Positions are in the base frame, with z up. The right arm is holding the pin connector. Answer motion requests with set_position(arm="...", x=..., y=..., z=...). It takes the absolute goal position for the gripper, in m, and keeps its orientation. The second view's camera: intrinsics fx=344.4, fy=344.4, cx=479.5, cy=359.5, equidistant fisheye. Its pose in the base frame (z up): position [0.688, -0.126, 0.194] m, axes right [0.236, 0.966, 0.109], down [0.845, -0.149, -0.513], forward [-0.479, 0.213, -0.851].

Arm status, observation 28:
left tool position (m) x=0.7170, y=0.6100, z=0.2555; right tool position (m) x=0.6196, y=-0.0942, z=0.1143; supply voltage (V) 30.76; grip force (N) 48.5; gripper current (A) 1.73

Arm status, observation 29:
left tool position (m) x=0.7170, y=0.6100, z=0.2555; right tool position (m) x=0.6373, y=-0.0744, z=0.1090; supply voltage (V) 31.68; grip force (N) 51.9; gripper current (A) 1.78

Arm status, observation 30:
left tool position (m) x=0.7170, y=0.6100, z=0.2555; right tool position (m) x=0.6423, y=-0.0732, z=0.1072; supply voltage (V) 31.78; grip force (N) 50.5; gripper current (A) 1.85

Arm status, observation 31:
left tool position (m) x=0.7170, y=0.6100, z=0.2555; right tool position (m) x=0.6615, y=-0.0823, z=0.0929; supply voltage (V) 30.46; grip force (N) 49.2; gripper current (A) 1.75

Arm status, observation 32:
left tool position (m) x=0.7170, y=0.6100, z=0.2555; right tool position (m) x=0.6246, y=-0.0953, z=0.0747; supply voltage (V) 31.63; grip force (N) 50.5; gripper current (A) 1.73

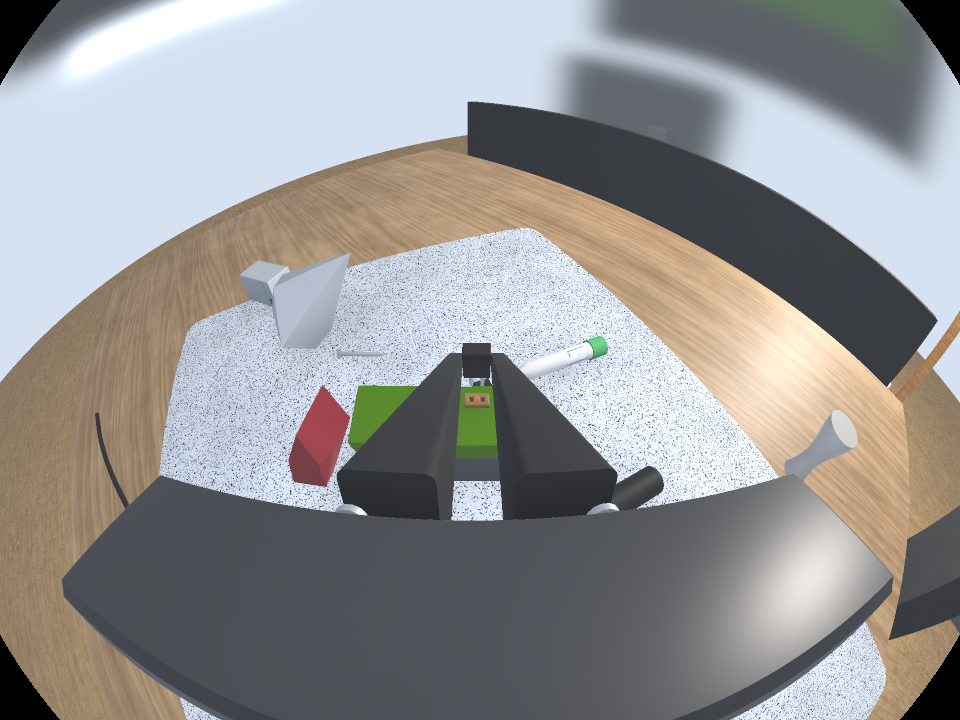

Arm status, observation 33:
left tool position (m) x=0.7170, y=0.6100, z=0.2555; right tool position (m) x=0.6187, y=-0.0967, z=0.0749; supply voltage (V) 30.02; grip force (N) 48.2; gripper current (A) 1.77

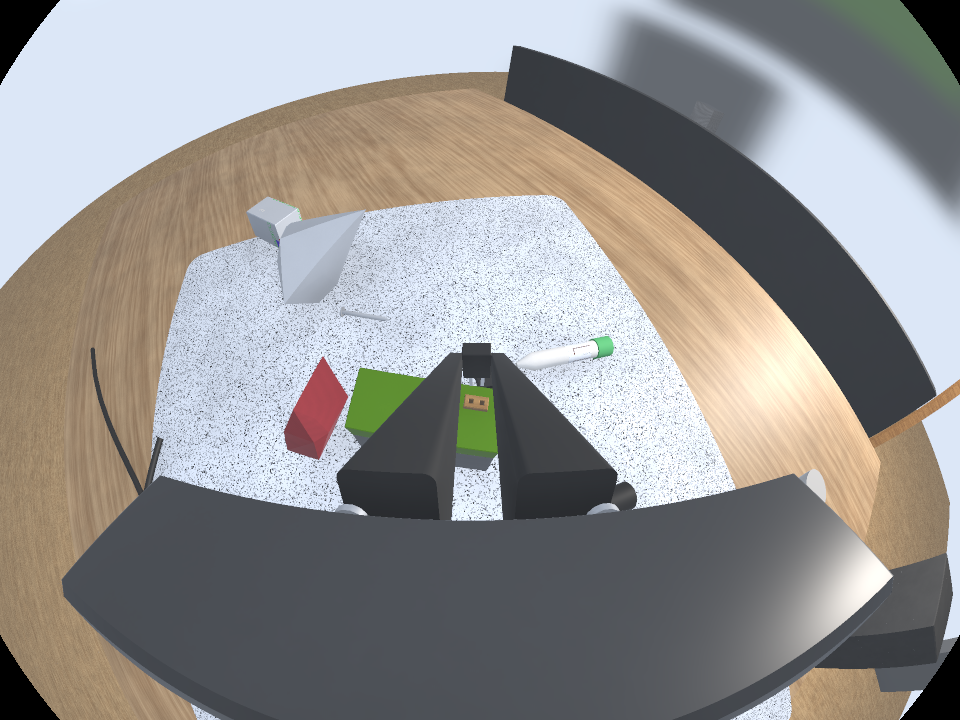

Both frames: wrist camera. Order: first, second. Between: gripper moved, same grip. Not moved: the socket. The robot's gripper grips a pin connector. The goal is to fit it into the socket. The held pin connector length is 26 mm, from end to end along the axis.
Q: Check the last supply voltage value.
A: 30.02 V
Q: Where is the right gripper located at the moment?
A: x=0.6187, y=-0.0967, z=0.0749
